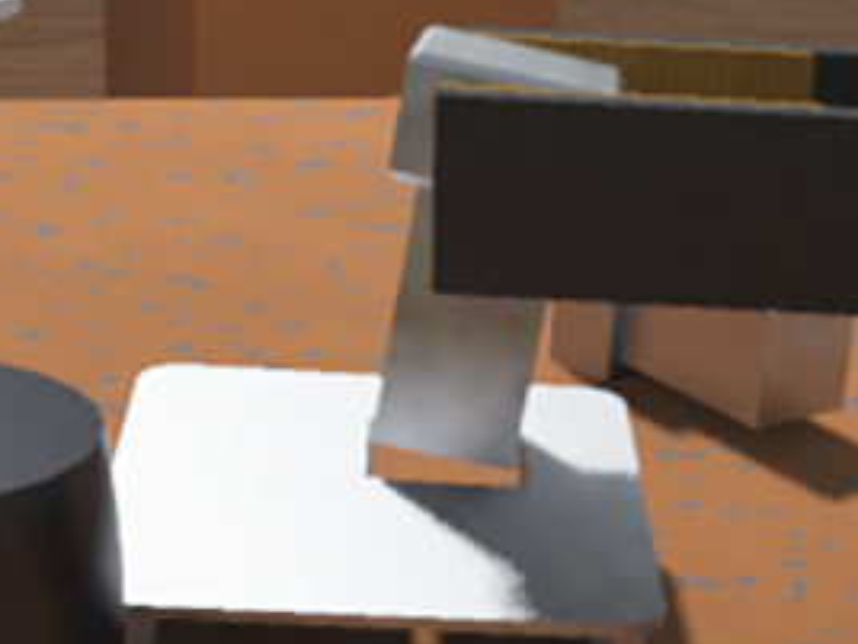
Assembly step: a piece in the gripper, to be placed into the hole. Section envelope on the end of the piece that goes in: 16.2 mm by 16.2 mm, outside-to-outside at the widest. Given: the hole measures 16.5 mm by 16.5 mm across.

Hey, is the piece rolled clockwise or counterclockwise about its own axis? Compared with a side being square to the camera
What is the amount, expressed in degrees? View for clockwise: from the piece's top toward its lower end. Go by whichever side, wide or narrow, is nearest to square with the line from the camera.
Clockwise, 0.9°
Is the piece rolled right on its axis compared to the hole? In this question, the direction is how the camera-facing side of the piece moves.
No
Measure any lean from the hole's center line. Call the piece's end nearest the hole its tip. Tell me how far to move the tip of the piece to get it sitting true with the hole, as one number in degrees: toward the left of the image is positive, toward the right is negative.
-7.9°
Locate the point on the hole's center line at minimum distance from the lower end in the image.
(447, 435)
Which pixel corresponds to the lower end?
(446, 435)
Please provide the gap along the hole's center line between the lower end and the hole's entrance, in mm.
1.9 mm
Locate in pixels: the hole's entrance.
(446, 451)
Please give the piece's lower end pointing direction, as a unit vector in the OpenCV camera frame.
[-0.22, 0.91, 0.36]
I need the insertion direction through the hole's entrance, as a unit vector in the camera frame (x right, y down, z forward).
[-0.09, 0.89, 0.45]
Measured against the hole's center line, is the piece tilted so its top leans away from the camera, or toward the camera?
Away
